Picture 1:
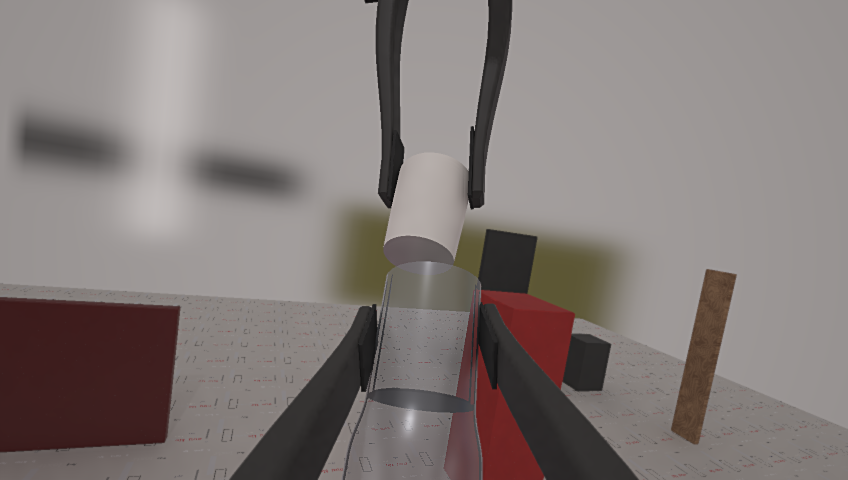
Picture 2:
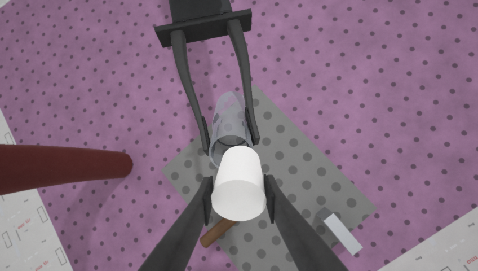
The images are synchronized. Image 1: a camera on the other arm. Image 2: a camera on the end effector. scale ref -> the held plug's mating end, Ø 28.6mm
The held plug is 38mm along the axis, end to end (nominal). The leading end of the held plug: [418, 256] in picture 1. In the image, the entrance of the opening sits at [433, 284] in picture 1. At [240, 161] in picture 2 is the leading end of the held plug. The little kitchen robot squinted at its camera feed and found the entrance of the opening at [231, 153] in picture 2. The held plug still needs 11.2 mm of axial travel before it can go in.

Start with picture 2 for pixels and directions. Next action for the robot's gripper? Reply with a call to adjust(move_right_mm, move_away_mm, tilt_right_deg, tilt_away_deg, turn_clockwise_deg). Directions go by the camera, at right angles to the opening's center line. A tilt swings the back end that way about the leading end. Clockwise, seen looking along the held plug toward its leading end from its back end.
adjust(-6.8, -0.7, 3, -3, 0)
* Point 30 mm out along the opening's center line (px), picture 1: [441, 212]
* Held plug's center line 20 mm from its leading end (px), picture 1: [427, 213]
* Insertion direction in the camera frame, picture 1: [-0.11, 0.86, -0.49]
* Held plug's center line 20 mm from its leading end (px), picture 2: [239, 180]
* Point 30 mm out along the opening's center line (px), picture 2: [230, 177]
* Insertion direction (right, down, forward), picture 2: [-0.02, -0.44, 0.90]
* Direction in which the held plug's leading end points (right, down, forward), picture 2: [0.04, -0.49, 0.87]
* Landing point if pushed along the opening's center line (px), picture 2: [240, 154]
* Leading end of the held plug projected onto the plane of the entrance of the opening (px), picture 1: [414, 284]
